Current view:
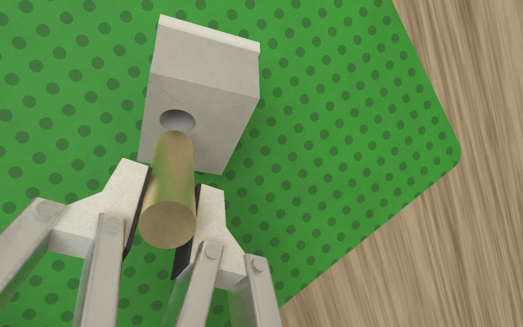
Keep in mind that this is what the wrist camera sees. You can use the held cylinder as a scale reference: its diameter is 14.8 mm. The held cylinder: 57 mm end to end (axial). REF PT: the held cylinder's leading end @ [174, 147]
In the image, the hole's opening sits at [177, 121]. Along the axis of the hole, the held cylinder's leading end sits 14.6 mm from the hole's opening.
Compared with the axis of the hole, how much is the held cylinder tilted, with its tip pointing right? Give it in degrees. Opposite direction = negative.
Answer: -1
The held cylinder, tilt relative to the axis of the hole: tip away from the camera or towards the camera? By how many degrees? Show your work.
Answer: If it were straight, the held cylinder would be seen about 54° from end-on
It's seen about 21° from end-on
Its rear end leans 54 - 21 = 33° towards the camera, so its tip points away from the camera
So: Away, 33°
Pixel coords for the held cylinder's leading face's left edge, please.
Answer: [155, 145]
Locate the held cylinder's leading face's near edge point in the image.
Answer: [176, 130]
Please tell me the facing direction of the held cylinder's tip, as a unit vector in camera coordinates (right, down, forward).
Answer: [-0.19, -0.39, 0.90]
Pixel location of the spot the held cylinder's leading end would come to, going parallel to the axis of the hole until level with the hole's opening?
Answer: [177, 120]
